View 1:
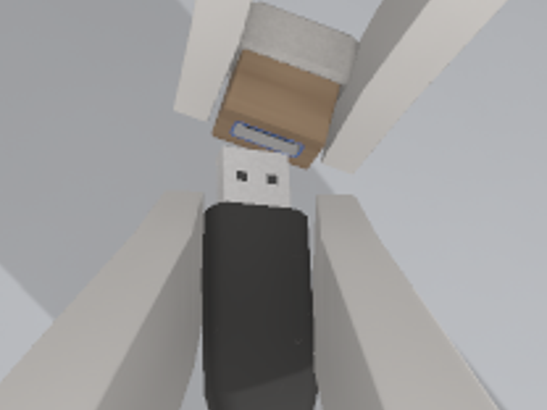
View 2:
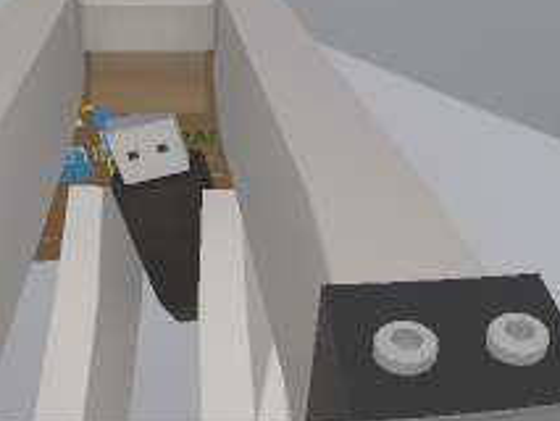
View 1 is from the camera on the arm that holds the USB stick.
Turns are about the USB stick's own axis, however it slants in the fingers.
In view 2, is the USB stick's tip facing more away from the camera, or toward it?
Toward

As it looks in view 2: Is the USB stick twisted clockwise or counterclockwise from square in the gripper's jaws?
Counterclockwise

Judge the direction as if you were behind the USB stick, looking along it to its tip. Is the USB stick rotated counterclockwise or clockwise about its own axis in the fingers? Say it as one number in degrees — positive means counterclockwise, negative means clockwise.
-17.9

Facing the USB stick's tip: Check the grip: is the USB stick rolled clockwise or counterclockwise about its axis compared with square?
Counterclockwise
